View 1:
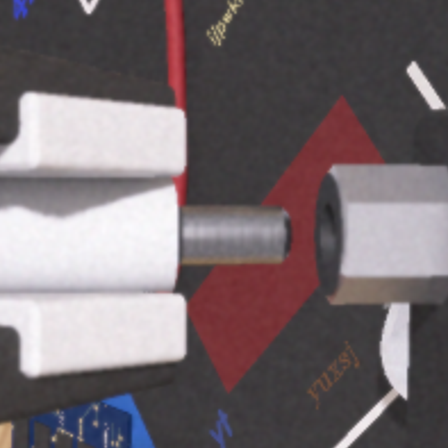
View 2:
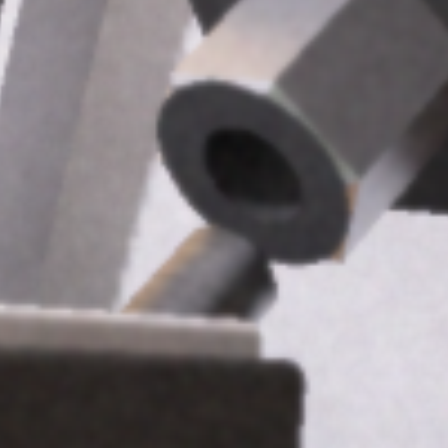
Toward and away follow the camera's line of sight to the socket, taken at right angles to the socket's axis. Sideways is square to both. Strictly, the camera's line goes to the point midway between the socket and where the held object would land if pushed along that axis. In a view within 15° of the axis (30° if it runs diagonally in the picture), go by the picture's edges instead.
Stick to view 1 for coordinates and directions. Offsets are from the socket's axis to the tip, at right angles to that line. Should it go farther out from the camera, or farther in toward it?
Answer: Farther in toward the camera, 2.9 mm.
